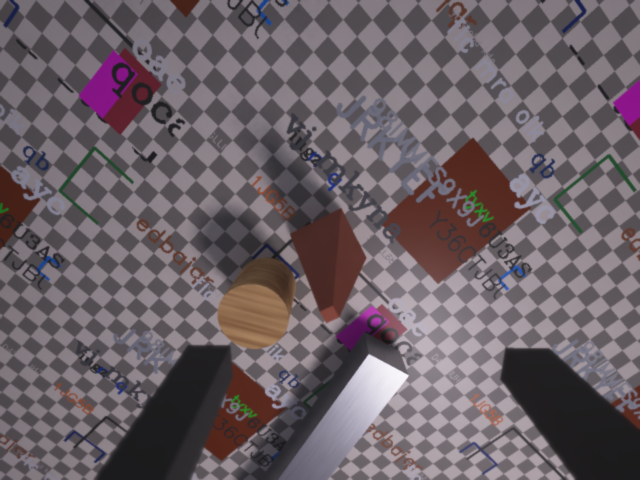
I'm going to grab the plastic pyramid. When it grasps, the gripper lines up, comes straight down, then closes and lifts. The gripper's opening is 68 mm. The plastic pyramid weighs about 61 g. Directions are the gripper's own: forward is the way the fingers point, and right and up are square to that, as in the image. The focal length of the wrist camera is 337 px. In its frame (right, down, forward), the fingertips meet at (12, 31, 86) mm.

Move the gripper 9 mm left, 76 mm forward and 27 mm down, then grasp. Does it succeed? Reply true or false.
false

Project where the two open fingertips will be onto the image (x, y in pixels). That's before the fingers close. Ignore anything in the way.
(260, 313) and (398, 314)

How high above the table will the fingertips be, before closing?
81 mm

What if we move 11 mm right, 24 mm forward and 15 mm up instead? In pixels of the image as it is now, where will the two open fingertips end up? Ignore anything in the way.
(286, 271) and (504, 272)

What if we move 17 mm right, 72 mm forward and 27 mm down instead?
(312, 317) and (454, 318)

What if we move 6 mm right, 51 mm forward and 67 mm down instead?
(286, 418) and (437, 420)

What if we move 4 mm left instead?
(219, 358) and (486, 360)

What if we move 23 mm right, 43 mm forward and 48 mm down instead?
(323, 396) and (488, 398)

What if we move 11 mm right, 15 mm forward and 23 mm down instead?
(285, 394) and (502, 397)
